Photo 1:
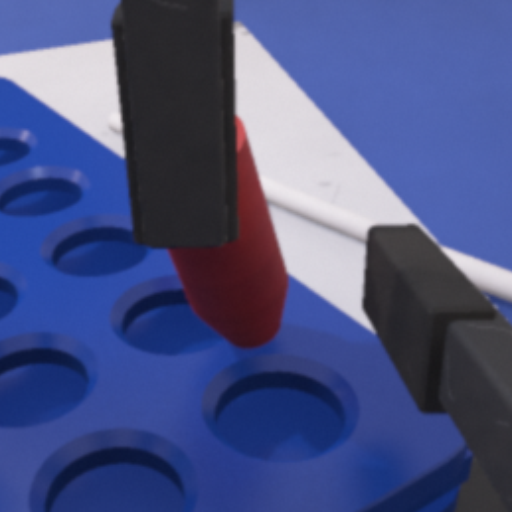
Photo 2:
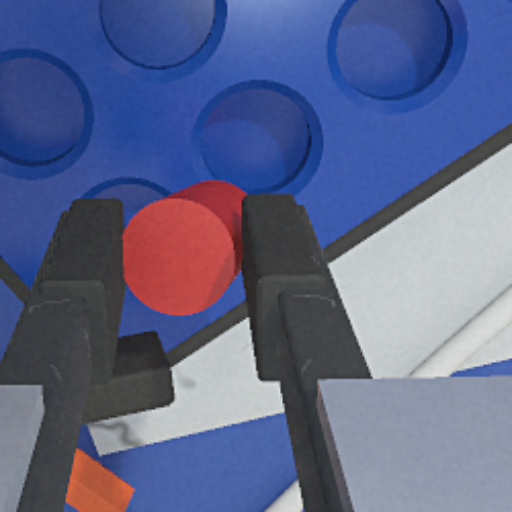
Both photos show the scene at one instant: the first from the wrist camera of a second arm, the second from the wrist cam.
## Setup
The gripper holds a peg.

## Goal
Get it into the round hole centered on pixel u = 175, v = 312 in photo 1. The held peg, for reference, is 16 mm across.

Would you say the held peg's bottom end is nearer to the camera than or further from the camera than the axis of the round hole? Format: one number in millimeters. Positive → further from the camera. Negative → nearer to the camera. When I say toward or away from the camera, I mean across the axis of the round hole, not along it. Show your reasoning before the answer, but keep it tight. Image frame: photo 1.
Photo 1: tip at (252, 325), round hole at (175, 312)
Photo 2: tip at (222, 220), round hole at (256, 146)
Let g be the gap along the axis, d the offset away from photo 1's camera, and s the offset to the right in photo 1
s ≈ 12.8 mm
In photo 1 it looks -3.2 mm out along the axis: 0.8 g + 0.6 d - 0.03 s = -3.2
In photo 2 it looks -9.5 mm across the axis (right is positive): 0.97 d - 0.24 s = -9.5
Solving: g = 1.5 mm, d = -6.6 mm
So: -6.6

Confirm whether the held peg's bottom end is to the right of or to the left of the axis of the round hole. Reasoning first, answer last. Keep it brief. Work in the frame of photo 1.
Tip at (252, 325), round hole at (175, 312)
Gap along the axis ≈ 1.6 mm
Pushed straight in, it lands at (252, 333)
Its miss has a component of 75.3 px to the right
Scale that way ≈ 5.9 px/mm
Offset = 75.3 / 5.9 = 12.8 mm
So: Right

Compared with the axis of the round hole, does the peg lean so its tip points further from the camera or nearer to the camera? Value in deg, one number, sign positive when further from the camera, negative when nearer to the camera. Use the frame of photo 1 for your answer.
+11

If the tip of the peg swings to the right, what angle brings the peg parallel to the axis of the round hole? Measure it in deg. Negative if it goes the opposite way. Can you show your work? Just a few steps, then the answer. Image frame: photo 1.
Tip at (252, 325)
10 mm back along its center line: (237, 285)
If it were straight, that would be at (251, 276)
The difference has a component of 14.5 px to the left
At about 6.38 px/mm, that's 14.5 / 6.38 = 2.3 mm
Its back end leans asin(2.3 / 10) = 13° that way, so its tip points to the right
So: -13

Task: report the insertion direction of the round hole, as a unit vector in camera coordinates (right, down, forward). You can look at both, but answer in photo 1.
[0.09, 0.82, 0.57]

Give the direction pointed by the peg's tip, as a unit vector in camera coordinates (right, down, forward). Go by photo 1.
[0.32, 0.66, 0.67]

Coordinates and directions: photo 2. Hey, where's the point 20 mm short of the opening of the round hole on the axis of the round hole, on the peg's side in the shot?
(266, 180)

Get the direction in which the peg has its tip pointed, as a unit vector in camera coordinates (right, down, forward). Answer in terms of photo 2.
[0.23, -0.16, 0.96]

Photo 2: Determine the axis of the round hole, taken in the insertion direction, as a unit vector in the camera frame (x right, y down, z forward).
[0.03, -0.37, 0.93]

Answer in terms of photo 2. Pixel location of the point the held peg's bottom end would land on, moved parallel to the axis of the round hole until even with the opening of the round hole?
(222, 217)

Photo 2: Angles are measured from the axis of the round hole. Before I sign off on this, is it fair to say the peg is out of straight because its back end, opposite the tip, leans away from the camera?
No

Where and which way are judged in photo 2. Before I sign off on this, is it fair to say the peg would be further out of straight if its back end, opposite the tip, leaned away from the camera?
No
